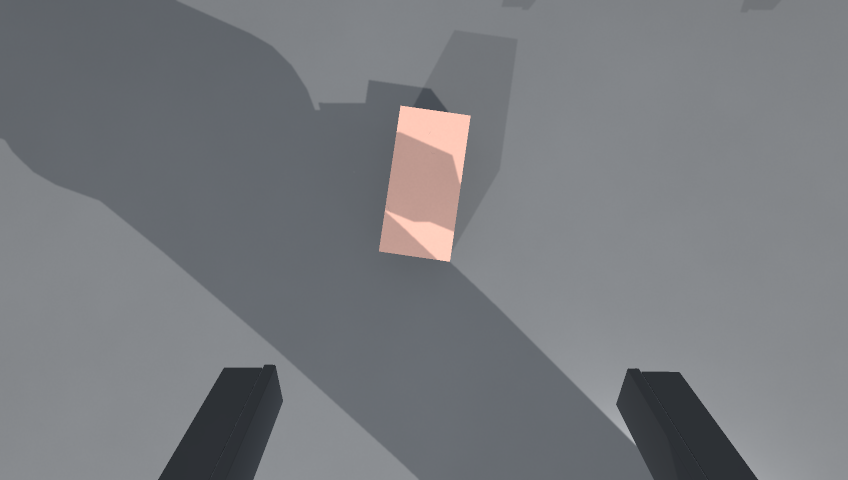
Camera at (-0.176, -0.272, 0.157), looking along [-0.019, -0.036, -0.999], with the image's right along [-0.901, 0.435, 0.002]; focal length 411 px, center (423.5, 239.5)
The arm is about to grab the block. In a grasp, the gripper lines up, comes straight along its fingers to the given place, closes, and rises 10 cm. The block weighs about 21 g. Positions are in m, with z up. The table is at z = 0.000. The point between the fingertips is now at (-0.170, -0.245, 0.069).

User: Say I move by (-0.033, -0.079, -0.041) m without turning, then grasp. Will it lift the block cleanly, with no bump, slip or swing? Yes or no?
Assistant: No

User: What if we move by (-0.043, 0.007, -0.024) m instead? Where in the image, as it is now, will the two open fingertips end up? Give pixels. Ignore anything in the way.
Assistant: (466, 308) and (730, 311)

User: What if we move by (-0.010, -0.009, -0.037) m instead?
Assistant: (341, 303) and (580, 305)

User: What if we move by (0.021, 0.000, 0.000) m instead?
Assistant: (189, 426) and (531, 429)
